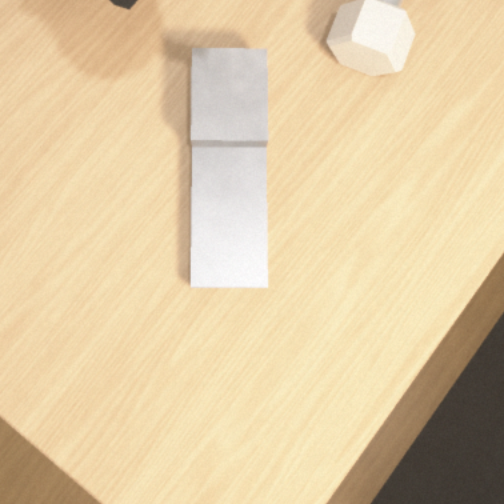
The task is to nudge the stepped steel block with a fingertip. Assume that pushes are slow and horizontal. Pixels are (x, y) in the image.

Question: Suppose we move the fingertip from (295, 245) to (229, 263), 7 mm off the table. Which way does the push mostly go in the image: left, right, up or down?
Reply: left

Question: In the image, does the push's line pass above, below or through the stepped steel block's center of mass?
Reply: Below it

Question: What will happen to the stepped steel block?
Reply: It slides, and turns clockwise by about 20° (seen from above).
